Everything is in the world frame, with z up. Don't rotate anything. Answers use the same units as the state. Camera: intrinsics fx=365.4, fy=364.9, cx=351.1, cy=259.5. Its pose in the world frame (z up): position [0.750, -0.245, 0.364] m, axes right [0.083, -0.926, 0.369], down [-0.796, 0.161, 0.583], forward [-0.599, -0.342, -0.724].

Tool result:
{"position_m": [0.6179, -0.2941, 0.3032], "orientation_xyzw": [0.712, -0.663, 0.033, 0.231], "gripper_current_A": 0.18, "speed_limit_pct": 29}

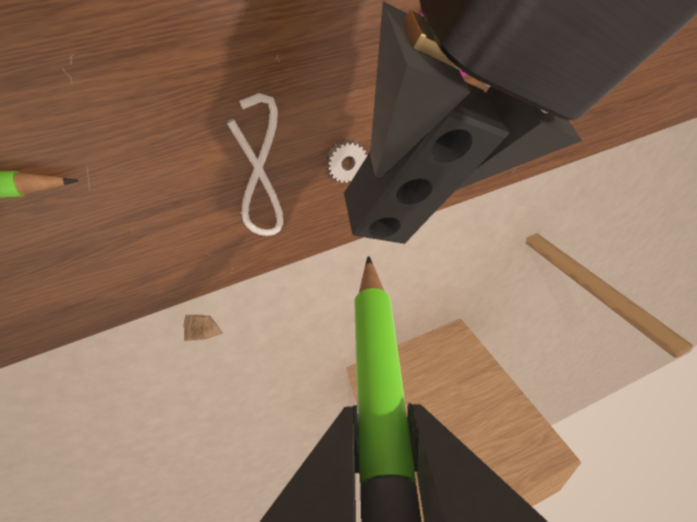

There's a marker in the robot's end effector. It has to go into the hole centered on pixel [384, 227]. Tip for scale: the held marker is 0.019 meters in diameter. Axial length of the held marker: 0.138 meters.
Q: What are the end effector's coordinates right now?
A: [0.6179, -0.2941, 0.3032]
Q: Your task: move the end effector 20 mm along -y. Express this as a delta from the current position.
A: [0.0000, -0.0200, 0.0000]
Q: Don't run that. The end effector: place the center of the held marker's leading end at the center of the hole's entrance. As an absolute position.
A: [0.6333, -0.3053, 0.2975]
